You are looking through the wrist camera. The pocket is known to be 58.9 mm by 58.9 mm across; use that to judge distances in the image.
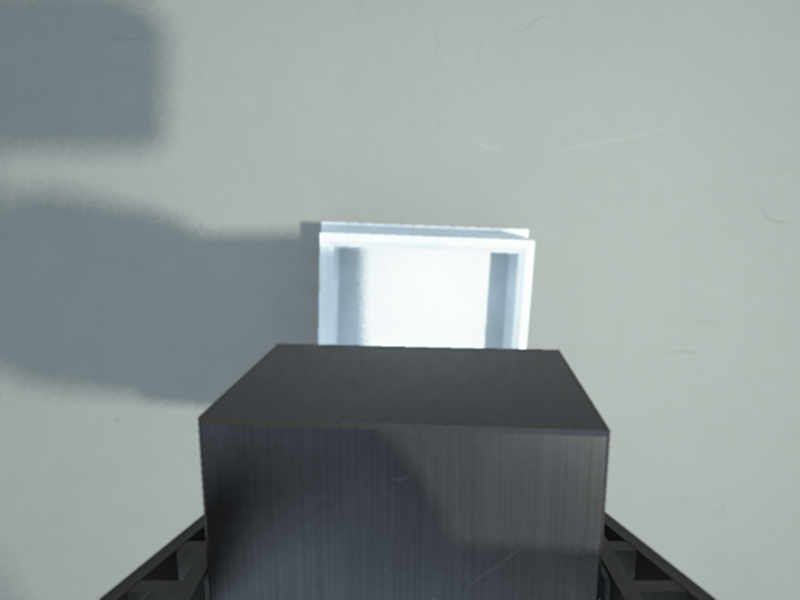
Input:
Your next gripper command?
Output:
Swing the held piece's tail end 4.7° to the right, pivoting on its leading end. Twist it 2.2° clockwise, as seen from its tail end. Move the held piece 5 mm to the right and 7 mm nearer to the camera. Then slide it straight in.

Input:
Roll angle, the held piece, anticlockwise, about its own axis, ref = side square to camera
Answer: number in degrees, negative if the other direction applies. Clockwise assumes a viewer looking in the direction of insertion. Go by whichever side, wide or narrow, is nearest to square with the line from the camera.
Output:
+6.5

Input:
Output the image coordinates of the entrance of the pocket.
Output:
(422, 340)

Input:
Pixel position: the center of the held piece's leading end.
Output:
(415, 476)

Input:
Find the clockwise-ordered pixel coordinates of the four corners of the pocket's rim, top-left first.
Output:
(333, 246), (520, 253), (506, 429), (330, 423)

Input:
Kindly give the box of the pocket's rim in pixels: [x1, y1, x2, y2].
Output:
[330, 246, 520, 429]

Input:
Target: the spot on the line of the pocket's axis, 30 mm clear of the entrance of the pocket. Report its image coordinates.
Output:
(426, 368)

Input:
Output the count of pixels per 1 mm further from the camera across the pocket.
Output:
3.0

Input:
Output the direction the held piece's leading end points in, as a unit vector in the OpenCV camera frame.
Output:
[0.08, -0.18, 0.98]

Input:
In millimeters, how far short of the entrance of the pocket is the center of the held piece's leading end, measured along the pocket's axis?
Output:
Can't tell exactly from nearly end-on: probably 73 to 94 mm. A side view would settle it.

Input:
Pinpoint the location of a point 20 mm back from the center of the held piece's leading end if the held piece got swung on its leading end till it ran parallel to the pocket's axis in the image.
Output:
(418, 530)

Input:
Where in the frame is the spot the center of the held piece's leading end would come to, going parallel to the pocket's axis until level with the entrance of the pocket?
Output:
(409, 362)

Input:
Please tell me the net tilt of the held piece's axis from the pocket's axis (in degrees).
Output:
4.8
